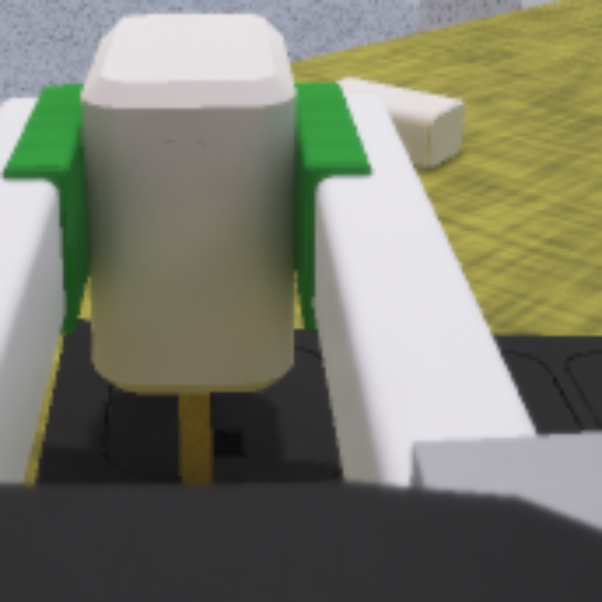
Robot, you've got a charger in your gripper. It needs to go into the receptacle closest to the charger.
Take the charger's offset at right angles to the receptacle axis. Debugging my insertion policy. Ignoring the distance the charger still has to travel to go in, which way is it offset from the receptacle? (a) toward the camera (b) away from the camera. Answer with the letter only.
a
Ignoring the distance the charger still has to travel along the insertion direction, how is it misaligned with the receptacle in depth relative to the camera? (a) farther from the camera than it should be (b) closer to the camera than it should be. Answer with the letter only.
b
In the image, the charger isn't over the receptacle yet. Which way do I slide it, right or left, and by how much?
Right, 3.5 mm
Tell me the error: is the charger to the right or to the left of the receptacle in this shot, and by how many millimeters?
To the left, 3.5 millimeters
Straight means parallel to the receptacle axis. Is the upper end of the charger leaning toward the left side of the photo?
Yes
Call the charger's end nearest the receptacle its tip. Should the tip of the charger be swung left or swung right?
It should be swung left.
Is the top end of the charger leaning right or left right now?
Left
